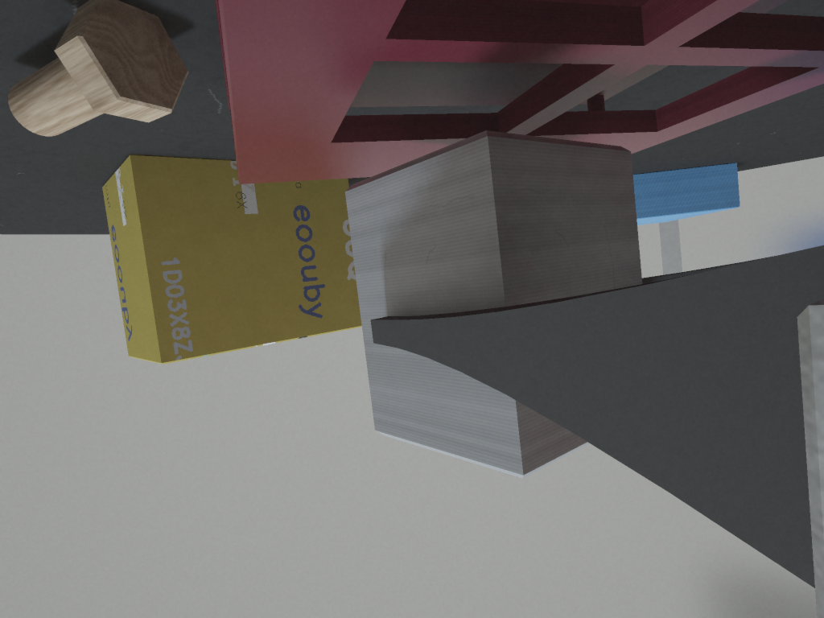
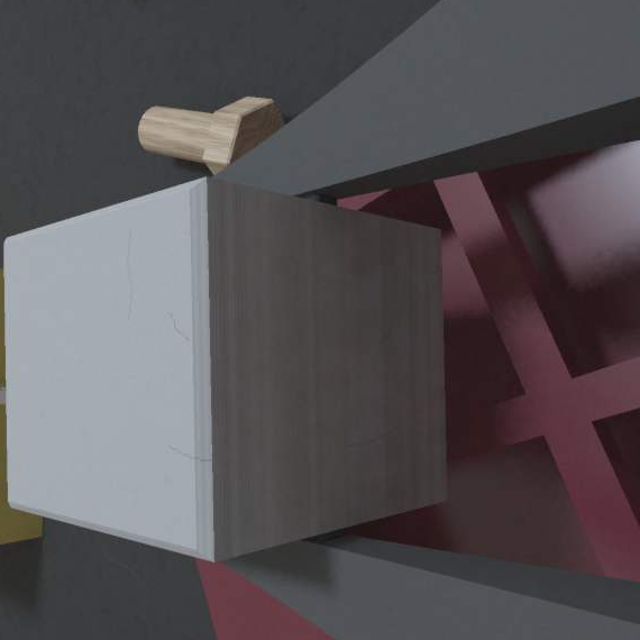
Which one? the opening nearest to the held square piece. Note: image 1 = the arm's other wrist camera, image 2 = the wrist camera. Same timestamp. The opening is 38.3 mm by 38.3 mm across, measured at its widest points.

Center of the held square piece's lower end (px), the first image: (482, 165)
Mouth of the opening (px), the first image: (453, 109)
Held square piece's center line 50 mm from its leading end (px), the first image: (509, 423)
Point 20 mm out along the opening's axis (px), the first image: (465, 221)
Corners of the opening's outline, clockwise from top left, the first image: (373, 61), (615, 64), (499, 137), (330, 143)
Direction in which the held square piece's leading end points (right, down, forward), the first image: [-0.12, -0.99, -0.07]
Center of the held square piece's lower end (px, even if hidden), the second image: (329, 366)
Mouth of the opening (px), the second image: (365, 326)
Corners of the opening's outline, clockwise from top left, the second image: (249, 277), (427, 166), (526, 394), (312, 465)
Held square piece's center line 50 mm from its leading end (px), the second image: (86, 371)
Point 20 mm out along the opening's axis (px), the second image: (293, 322)
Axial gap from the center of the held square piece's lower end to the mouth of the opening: 9.6 mm
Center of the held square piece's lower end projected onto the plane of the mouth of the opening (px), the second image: (362, 366)
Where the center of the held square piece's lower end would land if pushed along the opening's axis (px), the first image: (476, 114)
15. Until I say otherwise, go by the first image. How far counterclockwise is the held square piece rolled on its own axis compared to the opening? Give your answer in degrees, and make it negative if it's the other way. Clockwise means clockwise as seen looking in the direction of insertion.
-21
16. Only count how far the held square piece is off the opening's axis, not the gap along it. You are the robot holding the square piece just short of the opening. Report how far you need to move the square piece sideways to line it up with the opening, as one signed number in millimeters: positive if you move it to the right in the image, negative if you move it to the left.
-4.2 mm
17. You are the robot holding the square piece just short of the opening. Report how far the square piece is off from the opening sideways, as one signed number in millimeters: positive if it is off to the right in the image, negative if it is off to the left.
+4.2 mm
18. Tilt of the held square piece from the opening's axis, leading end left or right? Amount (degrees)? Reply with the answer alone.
0°
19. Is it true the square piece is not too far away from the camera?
No
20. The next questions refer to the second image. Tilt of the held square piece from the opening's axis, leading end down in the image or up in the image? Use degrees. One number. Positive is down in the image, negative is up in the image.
0
